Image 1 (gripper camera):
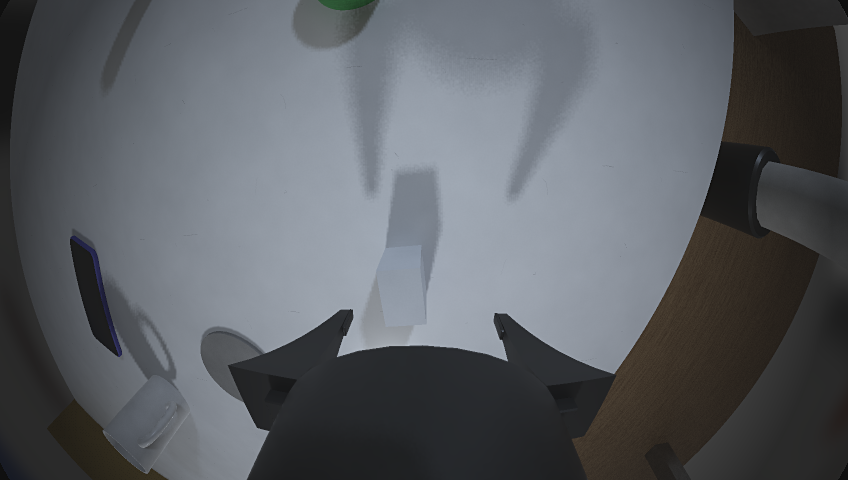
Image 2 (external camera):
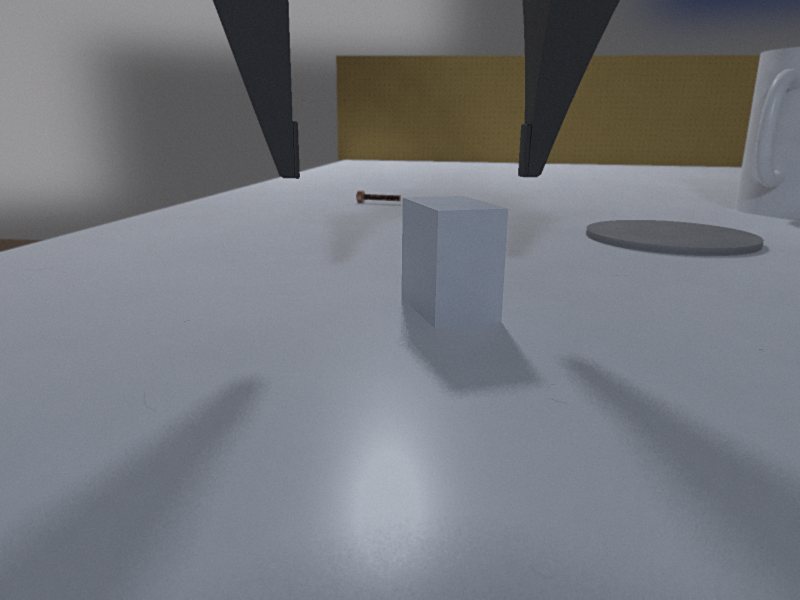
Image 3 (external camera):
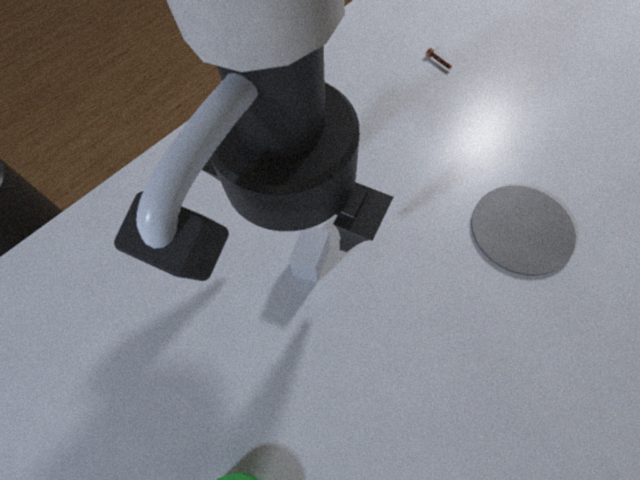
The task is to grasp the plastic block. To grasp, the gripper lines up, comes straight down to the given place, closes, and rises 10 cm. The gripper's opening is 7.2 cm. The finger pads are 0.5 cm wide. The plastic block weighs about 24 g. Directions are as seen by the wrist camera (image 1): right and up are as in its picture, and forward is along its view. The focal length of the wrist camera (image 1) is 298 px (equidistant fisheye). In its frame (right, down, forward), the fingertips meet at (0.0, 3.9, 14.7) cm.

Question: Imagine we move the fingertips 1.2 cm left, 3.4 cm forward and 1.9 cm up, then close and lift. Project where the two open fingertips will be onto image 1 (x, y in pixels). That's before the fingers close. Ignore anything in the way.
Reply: (346, 269) and (462, 272)

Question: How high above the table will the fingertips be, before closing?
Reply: 0.5 cm

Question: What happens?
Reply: It's held firmly, and lifts cleanly.
